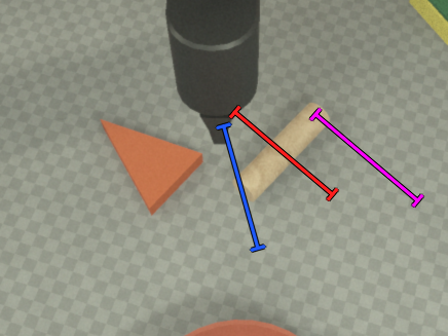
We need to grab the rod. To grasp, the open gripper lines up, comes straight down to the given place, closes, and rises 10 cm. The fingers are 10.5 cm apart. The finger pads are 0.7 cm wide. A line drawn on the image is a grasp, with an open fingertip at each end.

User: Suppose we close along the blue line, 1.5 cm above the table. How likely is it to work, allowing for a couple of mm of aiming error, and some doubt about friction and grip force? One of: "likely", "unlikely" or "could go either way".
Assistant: unlikely
